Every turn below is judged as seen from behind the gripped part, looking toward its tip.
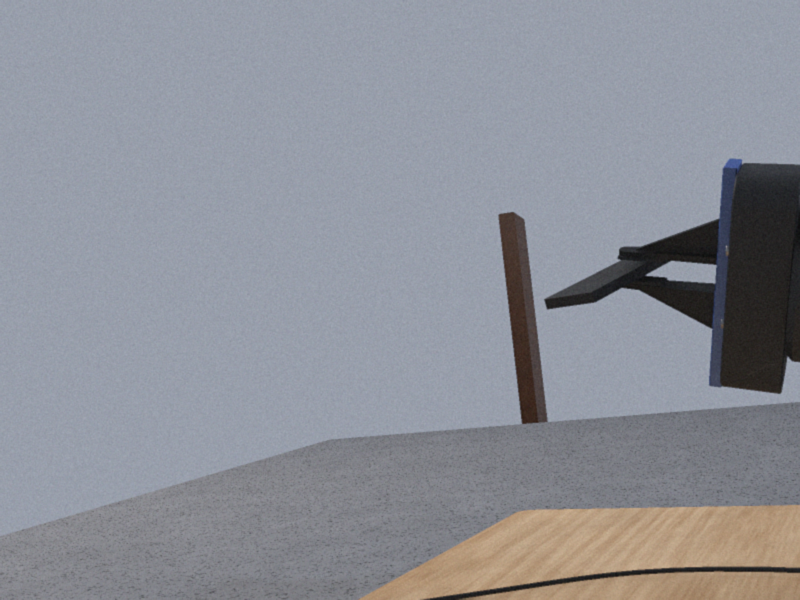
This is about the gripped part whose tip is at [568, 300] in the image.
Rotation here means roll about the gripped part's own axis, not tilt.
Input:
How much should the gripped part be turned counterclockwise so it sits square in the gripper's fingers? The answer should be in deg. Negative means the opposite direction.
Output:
19
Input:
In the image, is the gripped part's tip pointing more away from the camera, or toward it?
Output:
Toward
